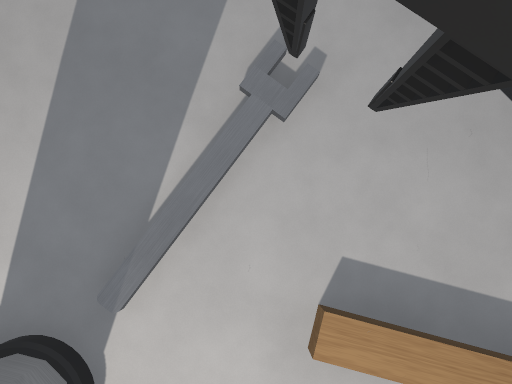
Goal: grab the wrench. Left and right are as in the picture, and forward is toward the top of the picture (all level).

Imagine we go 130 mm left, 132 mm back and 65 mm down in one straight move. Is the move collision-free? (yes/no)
yes
